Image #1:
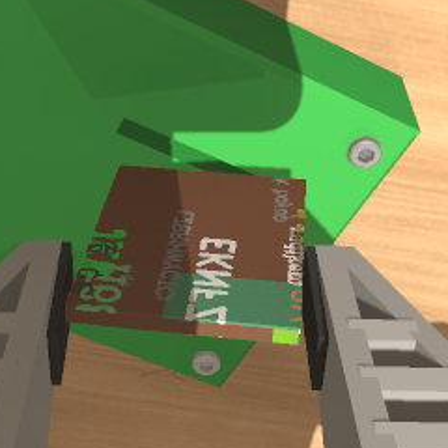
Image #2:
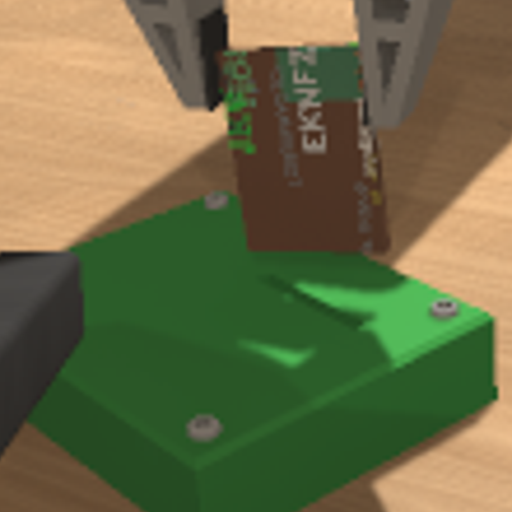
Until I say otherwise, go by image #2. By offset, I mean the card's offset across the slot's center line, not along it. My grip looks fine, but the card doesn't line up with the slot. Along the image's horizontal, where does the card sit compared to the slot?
To the right of it.

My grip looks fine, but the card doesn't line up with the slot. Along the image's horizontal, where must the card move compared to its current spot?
To the left of it.

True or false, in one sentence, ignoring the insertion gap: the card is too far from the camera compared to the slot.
True, it is too far from the camera.

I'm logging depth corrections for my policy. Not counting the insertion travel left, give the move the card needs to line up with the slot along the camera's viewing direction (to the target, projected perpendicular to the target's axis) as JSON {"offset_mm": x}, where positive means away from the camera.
{"offset_mm": -2}

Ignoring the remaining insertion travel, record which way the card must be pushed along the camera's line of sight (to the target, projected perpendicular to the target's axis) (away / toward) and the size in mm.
Toward, 2 mm

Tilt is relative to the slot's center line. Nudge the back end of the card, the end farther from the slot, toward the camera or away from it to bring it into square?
Toward the camera

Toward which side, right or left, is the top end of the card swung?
left
